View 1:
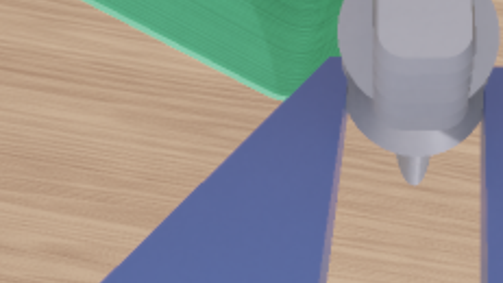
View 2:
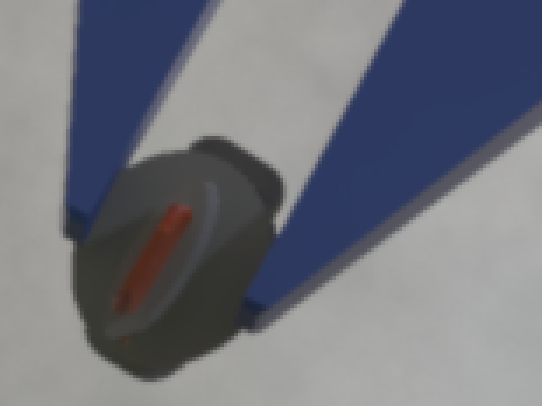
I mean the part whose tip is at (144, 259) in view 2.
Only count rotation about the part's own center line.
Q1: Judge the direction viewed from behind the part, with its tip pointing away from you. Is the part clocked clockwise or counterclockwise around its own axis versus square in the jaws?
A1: Counterclockwise
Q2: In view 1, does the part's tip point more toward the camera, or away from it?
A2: Away
